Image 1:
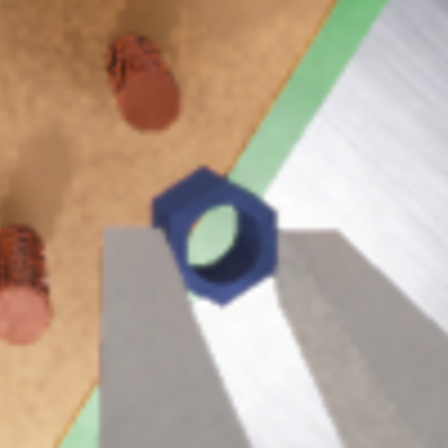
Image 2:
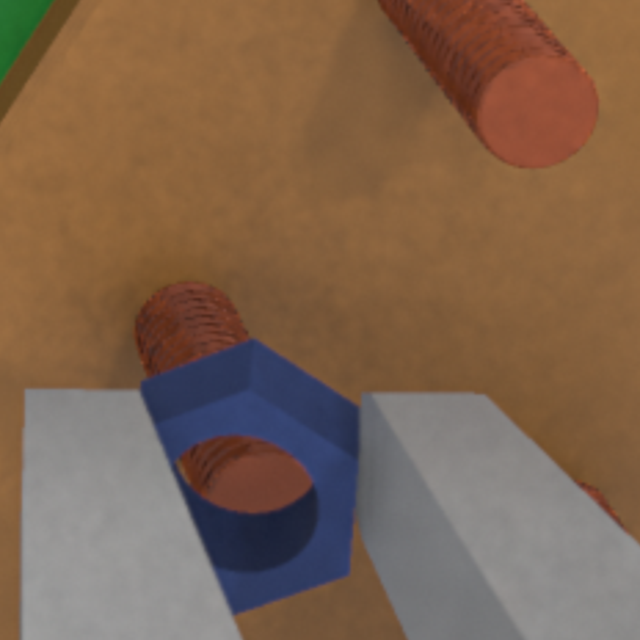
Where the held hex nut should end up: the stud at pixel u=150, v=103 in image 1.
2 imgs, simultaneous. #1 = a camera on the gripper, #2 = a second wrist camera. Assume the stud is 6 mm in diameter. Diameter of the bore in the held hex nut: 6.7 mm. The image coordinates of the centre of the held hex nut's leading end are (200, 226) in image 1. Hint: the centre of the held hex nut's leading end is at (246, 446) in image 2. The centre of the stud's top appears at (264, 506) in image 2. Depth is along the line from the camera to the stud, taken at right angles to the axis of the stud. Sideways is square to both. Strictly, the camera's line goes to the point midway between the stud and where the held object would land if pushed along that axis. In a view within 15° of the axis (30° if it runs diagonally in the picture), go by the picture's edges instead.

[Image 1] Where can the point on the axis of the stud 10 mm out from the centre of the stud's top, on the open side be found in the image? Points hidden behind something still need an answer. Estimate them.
(162, 130)
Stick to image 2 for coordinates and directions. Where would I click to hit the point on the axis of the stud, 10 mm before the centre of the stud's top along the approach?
(314, 621)
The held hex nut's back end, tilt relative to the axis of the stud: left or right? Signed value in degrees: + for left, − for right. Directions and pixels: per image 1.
-14
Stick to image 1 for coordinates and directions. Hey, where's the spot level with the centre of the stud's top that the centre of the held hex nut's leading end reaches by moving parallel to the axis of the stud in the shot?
(186, 194)
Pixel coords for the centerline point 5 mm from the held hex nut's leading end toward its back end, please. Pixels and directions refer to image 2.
(240, 503)
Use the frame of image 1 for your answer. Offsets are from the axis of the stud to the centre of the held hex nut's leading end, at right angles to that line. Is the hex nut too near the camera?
No
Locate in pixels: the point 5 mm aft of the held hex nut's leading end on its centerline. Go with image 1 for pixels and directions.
(224, 244)
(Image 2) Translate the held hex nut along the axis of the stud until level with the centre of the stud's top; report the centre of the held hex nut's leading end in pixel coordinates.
(203, 348)
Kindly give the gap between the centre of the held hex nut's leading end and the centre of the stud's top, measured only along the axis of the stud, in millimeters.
9 mm
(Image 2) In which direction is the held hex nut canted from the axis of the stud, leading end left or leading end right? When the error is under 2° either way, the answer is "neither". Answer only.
Right
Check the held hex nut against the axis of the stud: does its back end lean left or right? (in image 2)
Left
